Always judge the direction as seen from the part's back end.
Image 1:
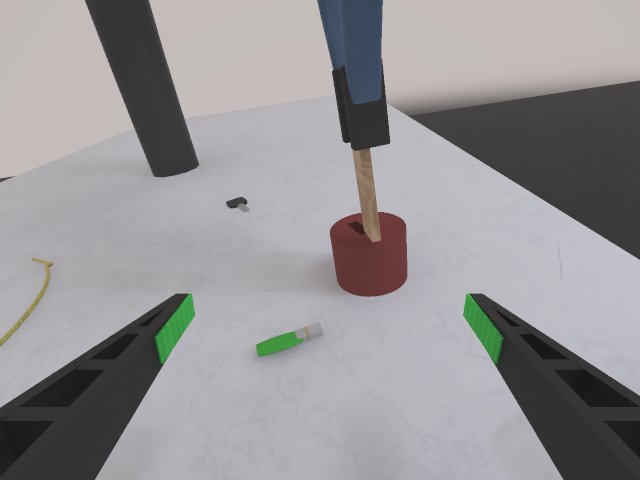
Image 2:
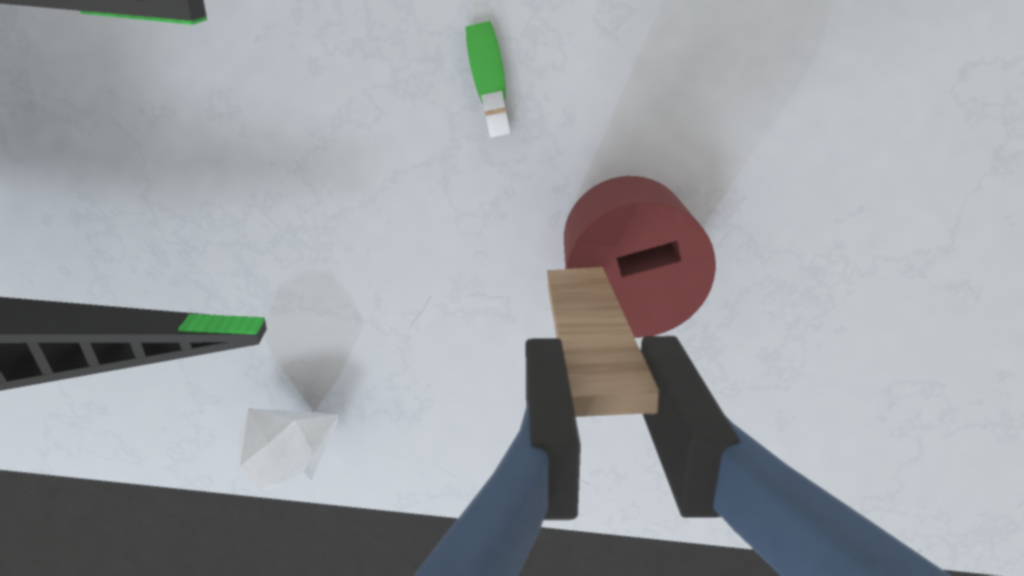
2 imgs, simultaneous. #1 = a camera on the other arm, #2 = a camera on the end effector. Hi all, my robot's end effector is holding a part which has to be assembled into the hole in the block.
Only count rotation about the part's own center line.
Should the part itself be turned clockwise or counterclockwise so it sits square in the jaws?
clockwise
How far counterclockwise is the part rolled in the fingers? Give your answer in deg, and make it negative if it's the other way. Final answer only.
+2
